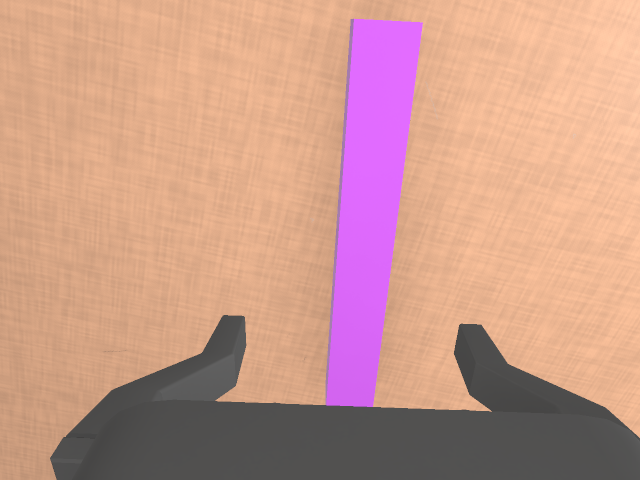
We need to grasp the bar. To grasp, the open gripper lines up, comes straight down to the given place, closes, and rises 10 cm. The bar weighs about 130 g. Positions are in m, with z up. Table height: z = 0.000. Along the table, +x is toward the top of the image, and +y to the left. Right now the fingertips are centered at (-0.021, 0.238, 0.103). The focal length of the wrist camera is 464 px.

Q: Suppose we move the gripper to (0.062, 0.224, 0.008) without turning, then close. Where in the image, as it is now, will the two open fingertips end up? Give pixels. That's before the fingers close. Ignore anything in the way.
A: (301, 28) and (456, 33)

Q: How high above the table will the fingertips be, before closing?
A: 0.008 m

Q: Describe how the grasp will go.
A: It's held firmly, and lifts cleanly.
